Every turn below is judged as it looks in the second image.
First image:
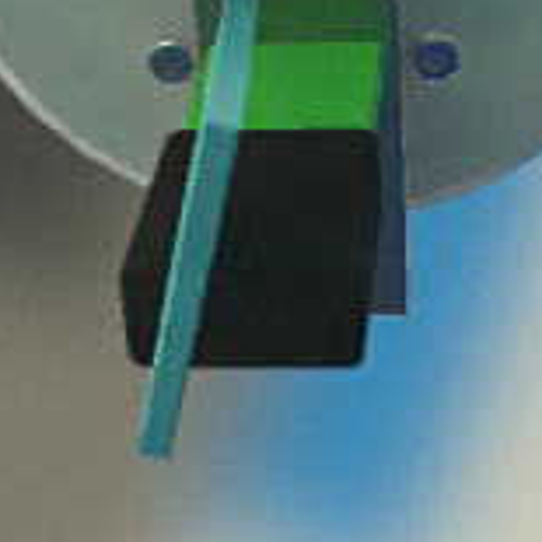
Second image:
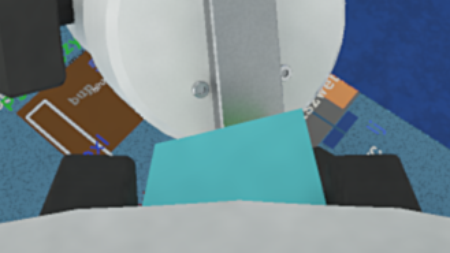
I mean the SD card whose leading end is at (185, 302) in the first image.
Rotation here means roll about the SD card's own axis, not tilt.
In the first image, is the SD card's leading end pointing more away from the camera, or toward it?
Toward

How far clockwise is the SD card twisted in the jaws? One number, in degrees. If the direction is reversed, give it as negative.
-15
